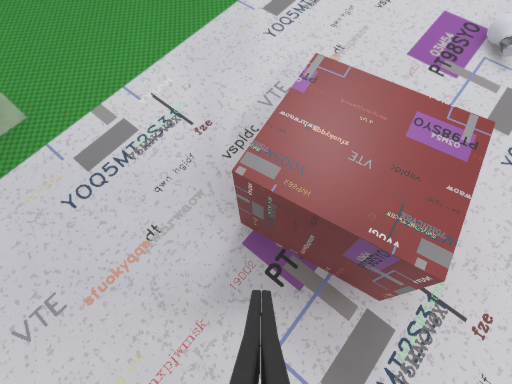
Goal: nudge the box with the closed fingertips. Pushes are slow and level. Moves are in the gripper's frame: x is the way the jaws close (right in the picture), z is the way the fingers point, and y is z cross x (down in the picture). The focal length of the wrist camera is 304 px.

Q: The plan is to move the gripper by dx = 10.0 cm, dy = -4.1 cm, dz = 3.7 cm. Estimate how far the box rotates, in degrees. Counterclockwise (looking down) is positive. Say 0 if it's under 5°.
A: 37

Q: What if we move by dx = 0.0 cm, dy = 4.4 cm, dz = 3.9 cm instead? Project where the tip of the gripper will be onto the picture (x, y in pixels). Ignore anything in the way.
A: (260, 329)

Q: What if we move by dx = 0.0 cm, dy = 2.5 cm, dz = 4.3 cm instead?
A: (261, 299)

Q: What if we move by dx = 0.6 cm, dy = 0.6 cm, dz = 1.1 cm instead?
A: (272, 306)
